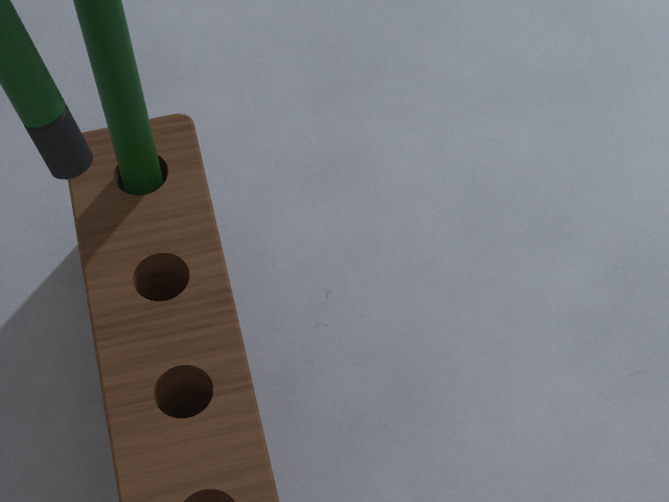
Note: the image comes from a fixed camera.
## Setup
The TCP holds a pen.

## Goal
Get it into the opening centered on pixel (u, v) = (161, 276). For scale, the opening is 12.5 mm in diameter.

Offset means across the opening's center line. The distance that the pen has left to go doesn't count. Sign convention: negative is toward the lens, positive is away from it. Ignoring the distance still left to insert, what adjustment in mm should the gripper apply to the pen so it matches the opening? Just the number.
-9.7
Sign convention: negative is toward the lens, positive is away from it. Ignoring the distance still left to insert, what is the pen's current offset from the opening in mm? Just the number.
9.7
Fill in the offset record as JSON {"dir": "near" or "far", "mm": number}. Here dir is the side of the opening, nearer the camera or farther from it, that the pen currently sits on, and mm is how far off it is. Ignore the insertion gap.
{"dir": "far", "mm": 9.7}
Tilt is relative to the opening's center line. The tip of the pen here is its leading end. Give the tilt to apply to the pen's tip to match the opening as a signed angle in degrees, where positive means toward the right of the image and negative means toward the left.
-10°
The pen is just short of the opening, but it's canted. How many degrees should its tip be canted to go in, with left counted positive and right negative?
+10°
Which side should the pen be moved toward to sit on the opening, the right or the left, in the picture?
right
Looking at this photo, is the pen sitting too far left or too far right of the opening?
It's sitting too far left.
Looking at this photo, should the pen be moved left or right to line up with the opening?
It should be moved right.
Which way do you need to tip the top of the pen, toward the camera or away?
toward
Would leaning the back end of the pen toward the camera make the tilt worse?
No
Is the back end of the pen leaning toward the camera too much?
No
